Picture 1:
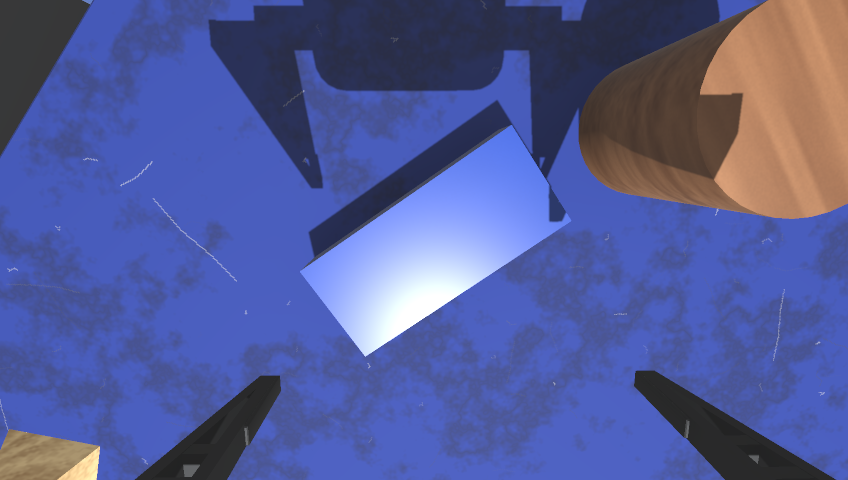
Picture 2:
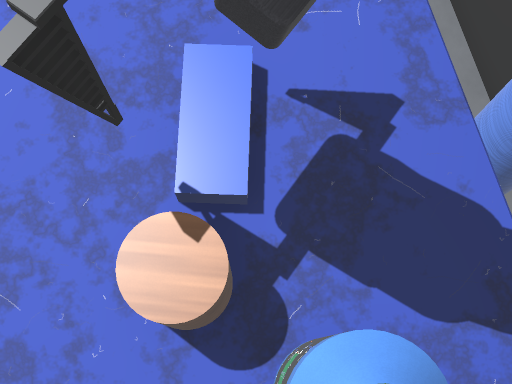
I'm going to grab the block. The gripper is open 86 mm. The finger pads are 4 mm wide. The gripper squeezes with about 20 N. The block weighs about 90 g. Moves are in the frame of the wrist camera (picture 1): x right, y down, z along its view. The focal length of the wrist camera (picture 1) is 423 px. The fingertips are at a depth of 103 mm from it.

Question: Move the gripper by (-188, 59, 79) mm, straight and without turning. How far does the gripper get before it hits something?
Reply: All the way

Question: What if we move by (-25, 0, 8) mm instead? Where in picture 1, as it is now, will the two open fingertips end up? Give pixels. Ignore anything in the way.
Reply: (196, 372) and (526, 368)

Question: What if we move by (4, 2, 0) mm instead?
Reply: (299, 393) and (652, 388)

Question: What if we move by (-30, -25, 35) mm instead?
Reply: (226, 269) and (490, 267)
